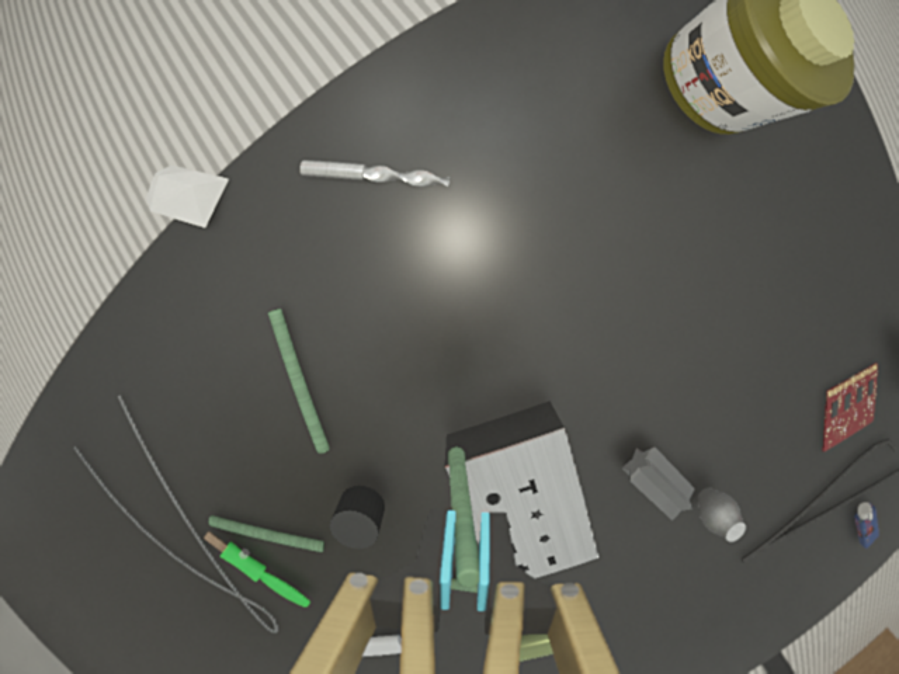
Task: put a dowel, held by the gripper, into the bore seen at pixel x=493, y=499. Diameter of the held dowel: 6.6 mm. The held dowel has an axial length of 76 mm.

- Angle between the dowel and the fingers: 11°
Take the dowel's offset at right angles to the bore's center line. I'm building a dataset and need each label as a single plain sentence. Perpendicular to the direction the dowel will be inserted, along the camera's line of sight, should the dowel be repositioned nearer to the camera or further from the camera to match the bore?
It should be repositioned further from the camera.
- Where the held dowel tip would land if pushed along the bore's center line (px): (456, 451)
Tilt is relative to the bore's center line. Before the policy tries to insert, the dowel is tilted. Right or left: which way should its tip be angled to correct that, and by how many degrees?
Right, 3 degrees
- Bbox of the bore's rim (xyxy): [485, 492, 501, 505]
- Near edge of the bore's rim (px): (493, 492)
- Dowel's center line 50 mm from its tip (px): (463, 525)
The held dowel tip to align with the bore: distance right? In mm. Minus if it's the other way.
15
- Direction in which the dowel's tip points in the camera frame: [-0.04, -0.20, 0.98]
